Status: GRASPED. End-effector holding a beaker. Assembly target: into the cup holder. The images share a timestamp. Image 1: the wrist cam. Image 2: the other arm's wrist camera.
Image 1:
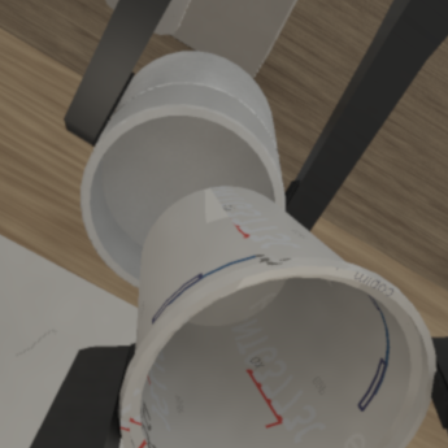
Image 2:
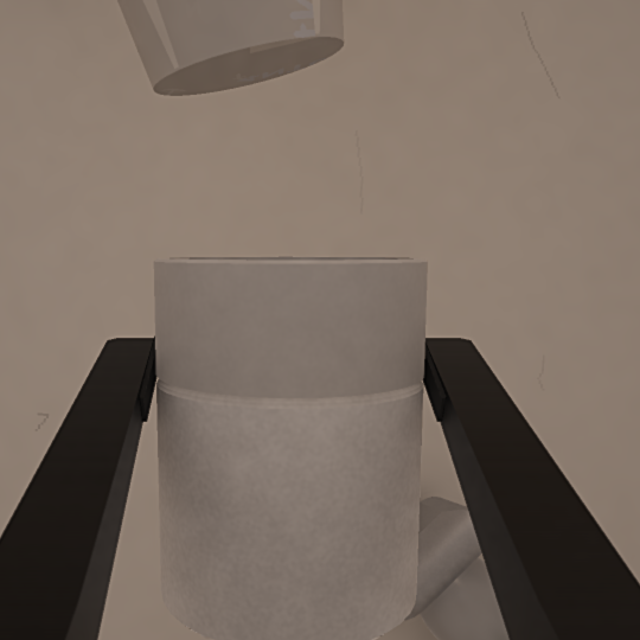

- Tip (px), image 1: (220, 261)
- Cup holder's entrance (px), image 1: (183, 209)
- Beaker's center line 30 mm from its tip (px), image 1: (267, 370)
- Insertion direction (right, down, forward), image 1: [-0.02, -0.53, 0.85]
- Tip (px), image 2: (248, 68)
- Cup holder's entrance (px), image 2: (289, 258)
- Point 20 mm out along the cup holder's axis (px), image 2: (290, 112)
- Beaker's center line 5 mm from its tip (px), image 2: (239, 28)
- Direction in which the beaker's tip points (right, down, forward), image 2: [0.22, 0.95, 0.20]
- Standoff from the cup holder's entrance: 24.6 mm
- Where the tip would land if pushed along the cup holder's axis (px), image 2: (248, 258)
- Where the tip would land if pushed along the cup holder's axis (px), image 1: (222, 206)
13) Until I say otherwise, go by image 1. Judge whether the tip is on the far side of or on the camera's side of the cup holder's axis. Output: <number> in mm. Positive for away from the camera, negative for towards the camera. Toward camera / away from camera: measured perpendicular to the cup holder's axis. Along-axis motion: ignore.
-1.5
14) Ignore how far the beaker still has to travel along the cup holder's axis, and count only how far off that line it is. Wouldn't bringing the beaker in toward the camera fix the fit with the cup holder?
No
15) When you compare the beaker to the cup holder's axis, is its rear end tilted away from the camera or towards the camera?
Away
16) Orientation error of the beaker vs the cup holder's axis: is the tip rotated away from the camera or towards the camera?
Towards
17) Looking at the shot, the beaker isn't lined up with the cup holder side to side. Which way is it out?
Right
